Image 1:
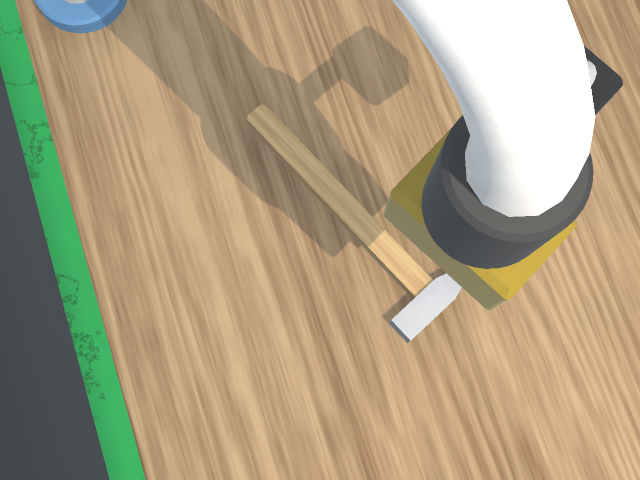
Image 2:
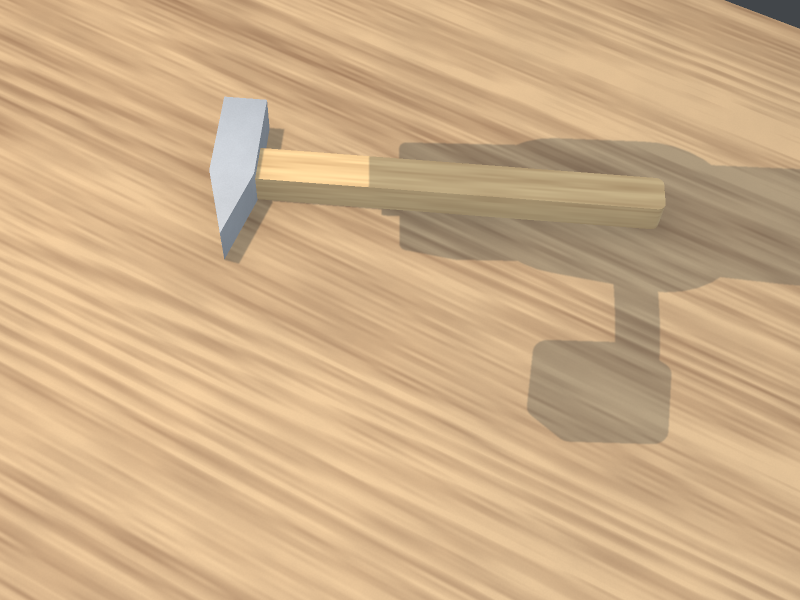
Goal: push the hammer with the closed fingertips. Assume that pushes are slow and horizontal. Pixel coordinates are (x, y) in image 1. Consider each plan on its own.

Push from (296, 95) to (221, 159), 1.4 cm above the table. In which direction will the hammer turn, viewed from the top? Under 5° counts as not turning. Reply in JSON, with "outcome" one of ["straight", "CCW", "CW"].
{"outcome": "CCW"}

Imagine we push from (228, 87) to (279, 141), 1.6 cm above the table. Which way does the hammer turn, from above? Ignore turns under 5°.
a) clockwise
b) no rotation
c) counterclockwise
b

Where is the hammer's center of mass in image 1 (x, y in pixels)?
(417, 288)
